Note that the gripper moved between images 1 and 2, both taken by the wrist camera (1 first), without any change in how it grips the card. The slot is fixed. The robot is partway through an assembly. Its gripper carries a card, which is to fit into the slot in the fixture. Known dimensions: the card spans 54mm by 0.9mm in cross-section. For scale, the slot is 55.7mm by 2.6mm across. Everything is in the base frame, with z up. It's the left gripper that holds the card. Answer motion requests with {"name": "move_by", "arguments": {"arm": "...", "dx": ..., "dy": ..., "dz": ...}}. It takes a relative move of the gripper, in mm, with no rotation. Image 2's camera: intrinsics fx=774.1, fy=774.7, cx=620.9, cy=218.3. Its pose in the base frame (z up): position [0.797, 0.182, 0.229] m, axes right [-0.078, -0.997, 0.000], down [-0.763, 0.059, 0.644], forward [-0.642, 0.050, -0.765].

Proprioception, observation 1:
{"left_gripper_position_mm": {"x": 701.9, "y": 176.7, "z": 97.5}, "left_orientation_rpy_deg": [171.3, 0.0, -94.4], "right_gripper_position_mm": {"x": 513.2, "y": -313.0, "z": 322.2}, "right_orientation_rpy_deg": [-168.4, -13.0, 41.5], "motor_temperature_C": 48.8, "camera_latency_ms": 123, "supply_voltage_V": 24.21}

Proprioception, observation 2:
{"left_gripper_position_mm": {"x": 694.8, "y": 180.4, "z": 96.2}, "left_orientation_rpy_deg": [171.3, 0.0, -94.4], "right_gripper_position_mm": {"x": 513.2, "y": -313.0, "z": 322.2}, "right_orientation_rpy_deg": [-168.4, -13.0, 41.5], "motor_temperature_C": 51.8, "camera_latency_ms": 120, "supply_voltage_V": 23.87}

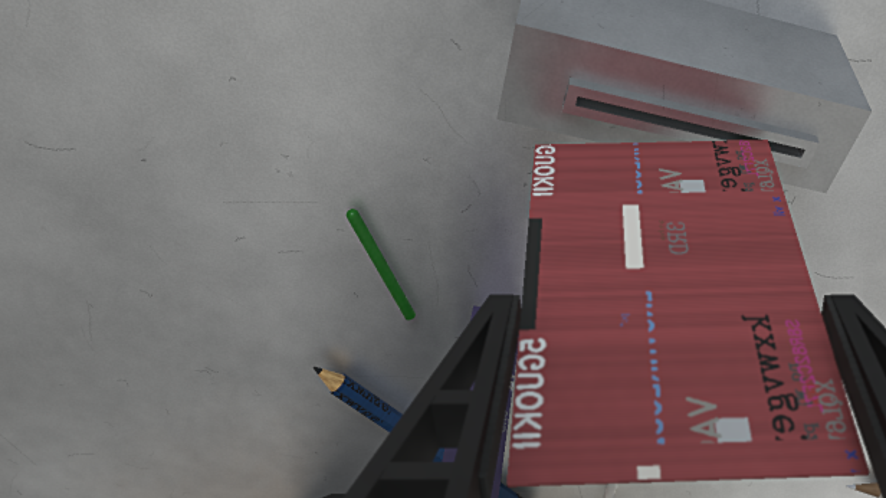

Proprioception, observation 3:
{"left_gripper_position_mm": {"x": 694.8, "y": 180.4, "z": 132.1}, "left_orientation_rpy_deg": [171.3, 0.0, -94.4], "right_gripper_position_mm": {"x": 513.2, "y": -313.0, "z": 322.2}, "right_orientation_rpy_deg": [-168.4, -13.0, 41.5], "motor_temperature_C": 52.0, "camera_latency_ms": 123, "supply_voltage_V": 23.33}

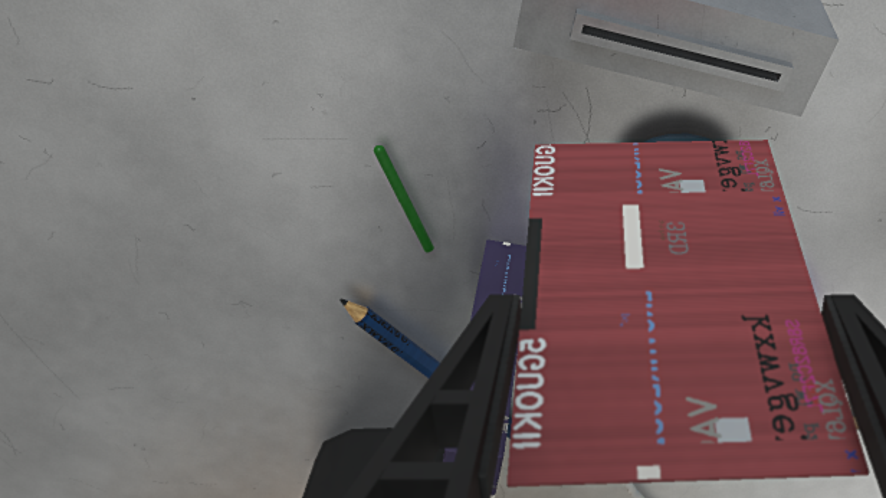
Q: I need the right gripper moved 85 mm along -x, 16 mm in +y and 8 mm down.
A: {"name": "move_by", "arguments": {"arm": "right", "dx": -85.0, "dy": 16.0, "dz": -8.0}}
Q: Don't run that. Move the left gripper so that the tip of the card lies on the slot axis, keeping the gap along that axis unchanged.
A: {"name": "move_by", "arguments": {"arm": "left", "dx": 1.7, "dy": -9.7, "dz": 0.0}}
